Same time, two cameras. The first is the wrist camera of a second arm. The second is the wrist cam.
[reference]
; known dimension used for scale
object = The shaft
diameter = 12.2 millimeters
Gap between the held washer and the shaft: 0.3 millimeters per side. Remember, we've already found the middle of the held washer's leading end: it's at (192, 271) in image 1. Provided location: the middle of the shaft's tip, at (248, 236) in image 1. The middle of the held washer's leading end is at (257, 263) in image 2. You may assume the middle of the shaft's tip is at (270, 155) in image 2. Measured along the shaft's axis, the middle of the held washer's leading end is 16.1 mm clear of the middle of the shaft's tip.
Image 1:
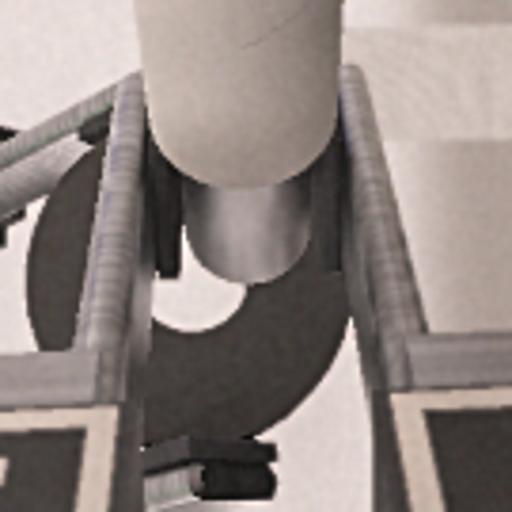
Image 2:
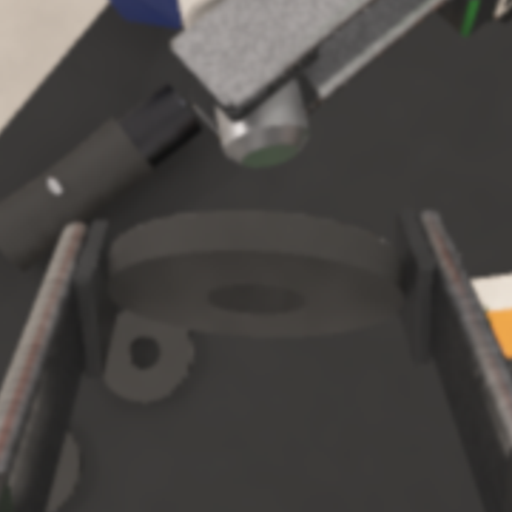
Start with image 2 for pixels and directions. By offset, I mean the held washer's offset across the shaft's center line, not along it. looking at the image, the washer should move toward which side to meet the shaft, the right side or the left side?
the right side
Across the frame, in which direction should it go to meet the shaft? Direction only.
right
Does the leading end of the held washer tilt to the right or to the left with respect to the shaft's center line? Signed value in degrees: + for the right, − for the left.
14
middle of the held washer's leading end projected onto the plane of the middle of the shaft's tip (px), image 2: (232, 147)
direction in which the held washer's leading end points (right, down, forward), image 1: [0.11, -0.45, -0.89]
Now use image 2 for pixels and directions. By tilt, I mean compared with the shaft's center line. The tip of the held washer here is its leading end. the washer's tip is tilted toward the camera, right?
no
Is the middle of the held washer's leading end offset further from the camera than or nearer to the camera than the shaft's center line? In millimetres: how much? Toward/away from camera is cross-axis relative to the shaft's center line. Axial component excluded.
nearer, 6.4 mm
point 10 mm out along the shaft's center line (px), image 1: (249, 282)
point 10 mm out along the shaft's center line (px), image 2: (285, 223)
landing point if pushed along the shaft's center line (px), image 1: (183, 197)
